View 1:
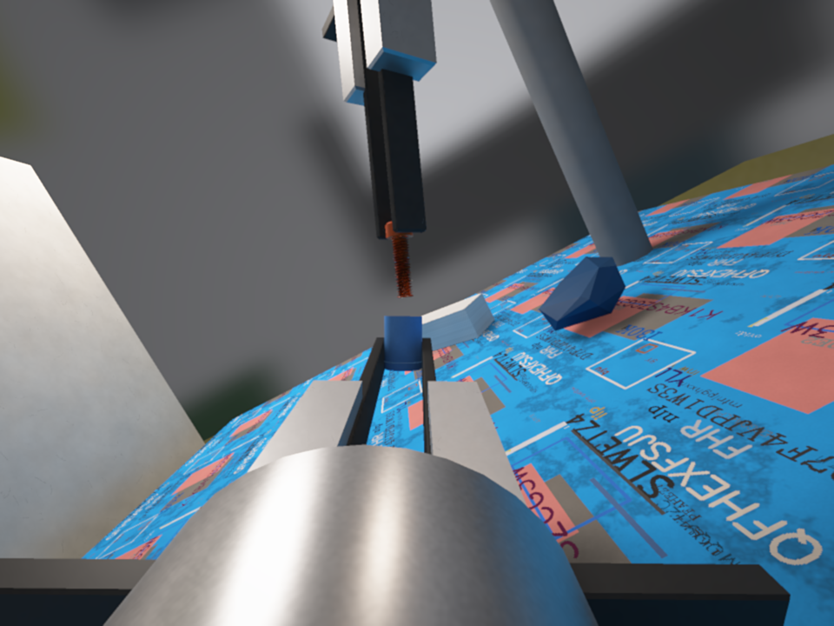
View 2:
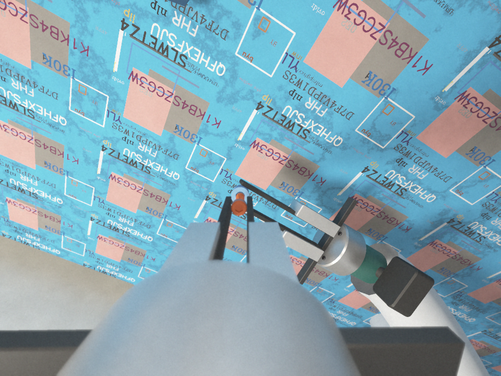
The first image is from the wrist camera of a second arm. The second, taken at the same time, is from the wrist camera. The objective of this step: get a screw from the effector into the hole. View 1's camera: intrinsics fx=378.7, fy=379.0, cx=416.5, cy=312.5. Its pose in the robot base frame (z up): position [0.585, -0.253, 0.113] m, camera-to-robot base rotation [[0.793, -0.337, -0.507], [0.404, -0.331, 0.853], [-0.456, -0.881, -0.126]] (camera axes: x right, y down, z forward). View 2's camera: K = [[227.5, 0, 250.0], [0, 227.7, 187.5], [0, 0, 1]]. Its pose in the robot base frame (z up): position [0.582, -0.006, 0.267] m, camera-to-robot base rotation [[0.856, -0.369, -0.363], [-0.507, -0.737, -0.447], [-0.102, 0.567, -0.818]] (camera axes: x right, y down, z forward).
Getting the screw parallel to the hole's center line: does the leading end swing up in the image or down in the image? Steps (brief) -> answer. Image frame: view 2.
Leading end at x=240, y=196
30 mm back along its center line: x=239, y=206
If it were straight, that would be at x=239, y=202
The difference has a component of 4.2 px down in the image
At about 1.24 px/mm, that's 4.2 / 1.24 = 3.4 mm
Its back end leans asin(3.4 / 30) = 7° that way, so its leading end points up in the image
=> down
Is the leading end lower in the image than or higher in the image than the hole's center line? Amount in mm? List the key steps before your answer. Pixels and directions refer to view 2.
Leading end at x=240, y=196, hole at x=240, y=196
Gap along the axis ≈ 8.9 mm
Pushed straight in, it lands at x=240, y=195
Its miss has a component of 0.7 px up in the image
Scale that way ≈ 1.02 px/mm
Offset = 0.7 / 1.02 = 0.7 mm
=> 0.7 mm higher
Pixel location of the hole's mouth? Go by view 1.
x=403, y=316
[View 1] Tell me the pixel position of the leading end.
x=405, y=297
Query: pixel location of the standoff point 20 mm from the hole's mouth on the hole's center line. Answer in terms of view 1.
x=403, y=273
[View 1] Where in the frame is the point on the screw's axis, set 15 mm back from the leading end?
x=402, y=265
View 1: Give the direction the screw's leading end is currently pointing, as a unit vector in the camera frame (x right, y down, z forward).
[0.09, 1.00, 0.04]
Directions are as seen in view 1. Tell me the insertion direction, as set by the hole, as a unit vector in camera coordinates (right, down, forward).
[-0.01, 1.00, -0.02]
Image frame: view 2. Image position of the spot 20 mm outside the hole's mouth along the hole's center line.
x=239, y=199
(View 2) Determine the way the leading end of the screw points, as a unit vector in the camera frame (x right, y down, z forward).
[-0.01, -0.23, 0.97]
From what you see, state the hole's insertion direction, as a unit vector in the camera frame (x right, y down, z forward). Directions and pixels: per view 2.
[-0.02, -0.11, 0.99]
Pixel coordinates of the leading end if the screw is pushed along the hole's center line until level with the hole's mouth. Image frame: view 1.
x=405, y=316
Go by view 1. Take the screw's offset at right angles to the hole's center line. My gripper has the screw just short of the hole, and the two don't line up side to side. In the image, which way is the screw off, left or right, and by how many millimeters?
Right, 0.8 mm
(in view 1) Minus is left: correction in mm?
-0.8 mm
